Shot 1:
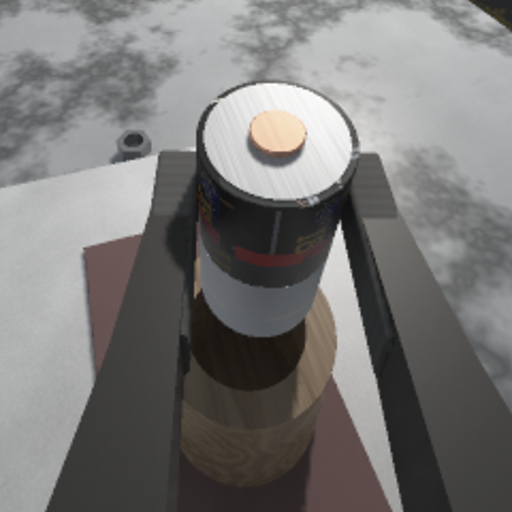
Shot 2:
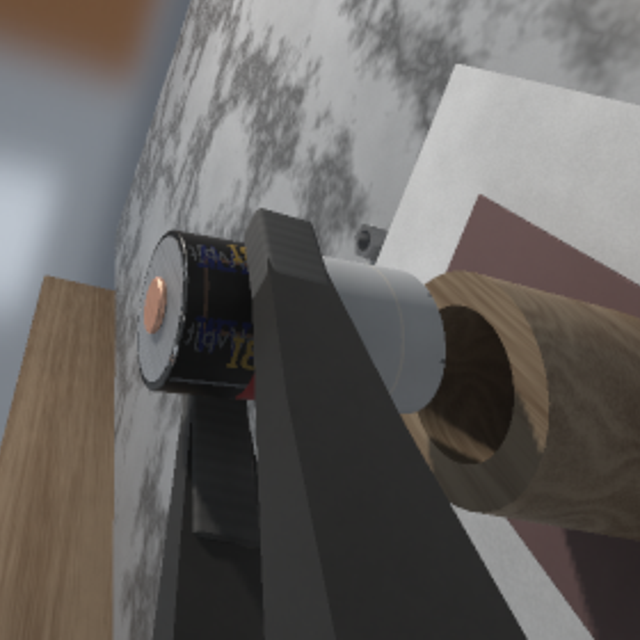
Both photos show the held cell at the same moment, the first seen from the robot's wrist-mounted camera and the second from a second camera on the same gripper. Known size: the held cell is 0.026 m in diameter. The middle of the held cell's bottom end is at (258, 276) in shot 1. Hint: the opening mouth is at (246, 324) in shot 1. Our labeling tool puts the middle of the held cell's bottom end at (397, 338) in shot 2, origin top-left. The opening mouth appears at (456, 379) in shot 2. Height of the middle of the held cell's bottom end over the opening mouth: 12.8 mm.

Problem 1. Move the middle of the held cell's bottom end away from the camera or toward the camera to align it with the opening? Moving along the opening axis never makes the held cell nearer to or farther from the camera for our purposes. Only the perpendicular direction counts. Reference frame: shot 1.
Toward

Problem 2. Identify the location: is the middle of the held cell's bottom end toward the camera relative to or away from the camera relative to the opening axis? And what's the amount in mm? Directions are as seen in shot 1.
Away, 4.9 mm
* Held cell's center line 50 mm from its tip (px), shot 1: (277, 135)
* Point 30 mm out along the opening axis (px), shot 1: (251, 250)
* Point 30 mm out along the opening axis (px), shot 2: (319, 349)
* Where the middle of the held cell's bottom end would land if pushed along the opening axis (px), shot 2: (452, 351)
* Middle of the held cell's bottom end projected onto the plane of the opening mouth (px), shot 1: (255, 305)

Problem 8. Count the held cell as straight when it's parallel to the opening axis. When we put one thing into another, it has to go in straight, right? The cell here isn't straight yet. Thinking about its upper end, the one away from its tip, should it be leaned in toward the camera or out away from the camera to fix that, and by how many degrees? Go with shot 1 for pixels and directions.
Out away from the camera, 6 degrees.

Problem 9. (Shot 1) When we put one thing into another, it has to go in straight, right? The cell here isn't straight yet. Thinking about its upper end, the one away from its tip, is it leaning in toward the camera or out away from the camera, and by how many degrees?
In toward the camera, 6 degrees.
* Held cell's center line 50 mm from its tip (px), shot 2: (158, 305)

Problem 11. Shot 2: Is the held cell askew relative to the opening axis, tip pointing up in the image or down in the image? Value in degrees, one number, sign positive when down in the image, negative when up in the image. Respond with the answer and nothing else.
-4

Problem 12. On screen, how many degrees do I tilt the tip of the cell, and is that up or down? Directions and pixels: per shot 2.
4°, down
